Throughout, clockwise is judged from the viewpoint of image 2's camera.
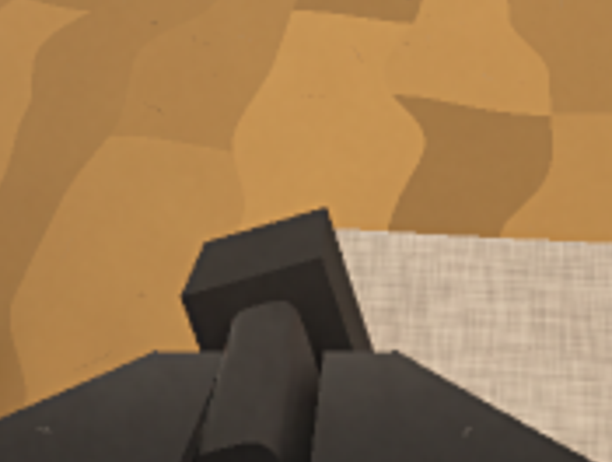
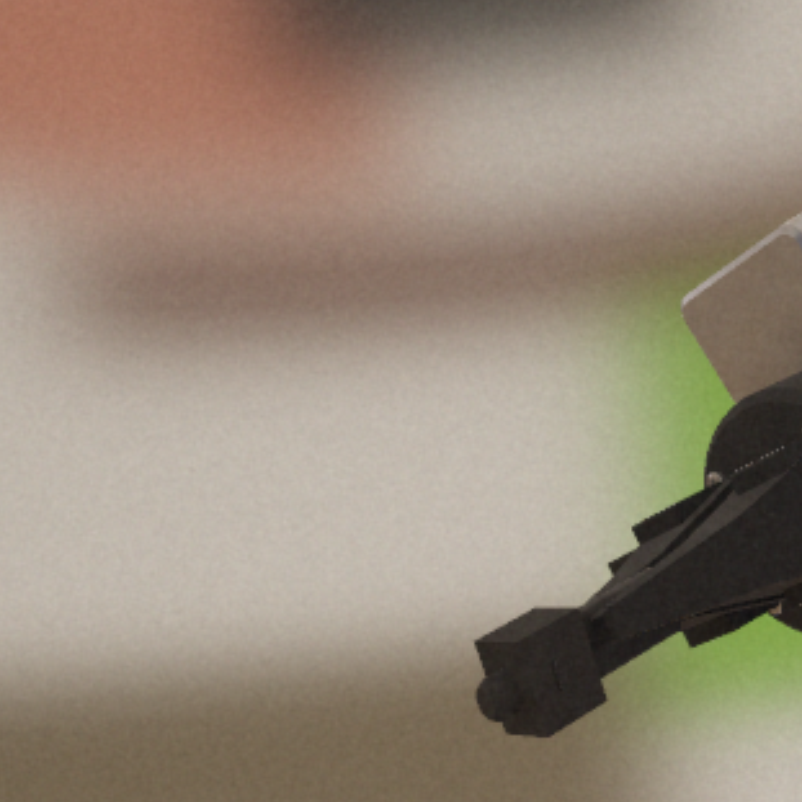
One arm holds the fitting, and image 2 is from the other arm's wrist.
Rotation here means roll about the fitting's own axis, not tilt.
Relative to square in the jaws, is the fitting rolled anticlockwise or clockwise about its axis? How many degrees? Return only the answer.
16.4° clockwise

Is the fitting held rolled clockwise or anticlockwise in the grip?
clockwise
